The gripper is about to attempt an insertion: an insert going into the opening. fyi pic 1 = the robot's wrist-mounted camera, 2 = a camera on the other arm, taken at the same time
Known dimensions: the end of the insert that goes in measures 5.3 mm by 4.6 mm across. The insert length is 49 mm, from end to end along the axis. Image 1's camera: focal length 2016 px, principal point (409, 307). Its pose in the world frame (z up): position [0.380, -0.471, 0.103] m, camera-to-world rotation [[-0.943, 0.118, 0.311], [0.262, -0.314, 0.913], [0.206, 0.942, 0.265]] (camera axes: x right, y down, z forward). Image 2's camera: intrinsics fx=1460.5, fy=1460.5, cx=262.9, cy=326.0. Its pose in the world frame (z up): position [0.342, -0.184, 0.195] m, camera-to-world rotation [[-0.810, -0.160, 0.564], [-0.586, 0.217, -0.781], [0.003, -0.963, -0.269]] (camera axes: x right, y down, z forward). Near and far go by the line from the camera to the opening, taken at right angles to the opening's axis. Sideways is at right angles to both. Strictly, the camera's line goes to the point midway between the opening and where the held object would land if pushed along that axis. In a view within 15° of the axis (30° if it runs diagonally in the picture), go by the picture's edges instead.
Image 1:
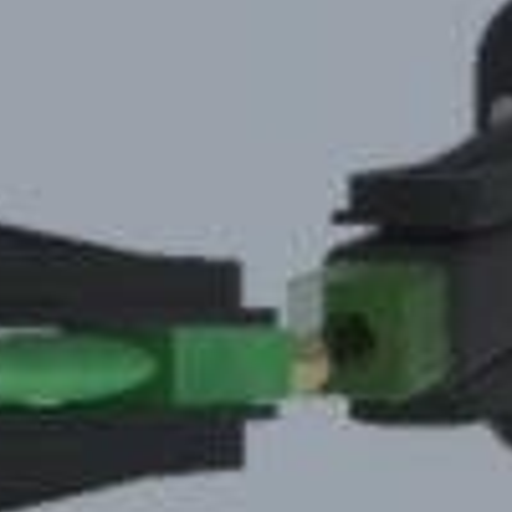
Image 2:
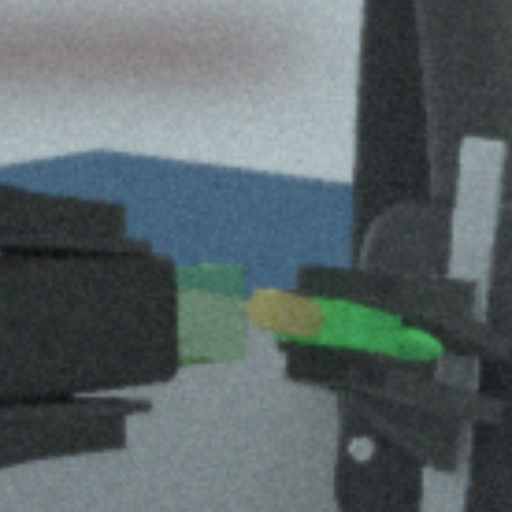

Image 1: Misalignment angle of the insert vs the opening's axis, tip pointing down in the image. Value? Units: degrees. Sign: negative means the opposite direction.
11

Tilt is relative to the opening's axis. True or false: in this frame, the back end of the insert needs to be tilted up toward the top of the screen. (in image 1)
False

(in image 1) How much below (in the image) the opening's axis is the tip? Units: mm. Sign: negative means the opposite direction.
0.0
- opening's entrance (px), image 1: (345, 340)
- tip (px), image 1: (303, 363)
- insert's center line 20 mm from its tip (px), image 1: (184, 365)
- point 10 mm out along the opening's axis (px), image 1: (307, 361)
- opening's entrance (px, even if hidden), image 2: (207, 312)
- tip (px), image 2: (263, 308)
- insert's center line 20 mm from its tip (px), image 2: (336, 326)
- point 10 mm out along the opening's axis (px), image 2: (258, 308)
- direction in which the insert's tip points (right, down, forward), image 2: [-0.48, -0.11, -0.87]
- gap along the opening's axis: 11.0 mm
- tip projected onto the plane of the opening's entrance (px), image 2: (207, 312)
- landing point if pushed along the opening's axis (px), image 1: (345, 341)

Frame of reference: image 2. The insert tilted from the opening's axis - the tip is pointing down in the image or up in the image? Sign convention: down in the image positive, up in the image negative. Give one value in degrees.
-9

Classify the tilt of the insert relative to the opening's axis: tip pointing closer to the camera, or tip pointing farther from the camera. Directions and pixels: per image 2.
closer

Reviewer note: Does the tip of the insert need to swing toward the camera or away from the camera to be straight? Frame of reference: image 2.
The tip needs to swing 7° away from the camera.
